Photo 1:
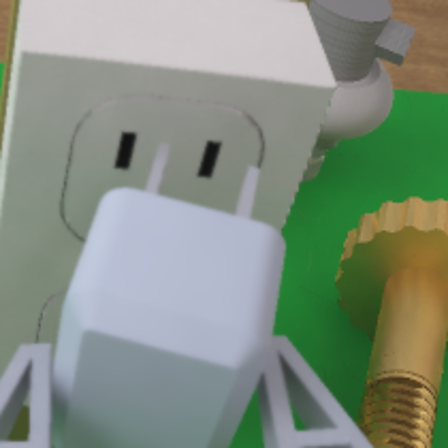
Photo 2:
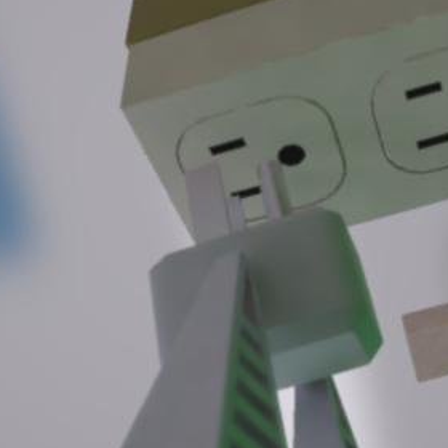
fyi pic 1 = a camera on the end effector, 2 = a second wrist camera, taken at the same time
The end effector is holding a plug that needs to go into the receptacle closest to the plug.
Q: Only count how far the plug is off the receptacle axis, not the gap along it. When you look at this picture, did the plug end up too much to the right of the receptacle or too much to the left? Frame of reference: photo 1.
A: right
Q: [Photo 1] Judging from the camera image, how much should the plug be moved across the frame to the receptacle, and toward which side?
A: 5 mm toward the left
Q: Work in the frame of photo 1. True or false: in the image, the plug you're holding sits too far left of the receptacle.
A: False
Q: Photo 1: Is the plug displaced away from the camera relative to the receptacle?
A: No
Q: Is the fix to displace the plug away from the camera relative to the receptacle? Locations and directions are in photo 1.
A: Yes
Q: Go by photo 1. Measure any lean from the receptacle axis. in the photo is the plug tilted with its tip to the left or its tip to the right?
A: right
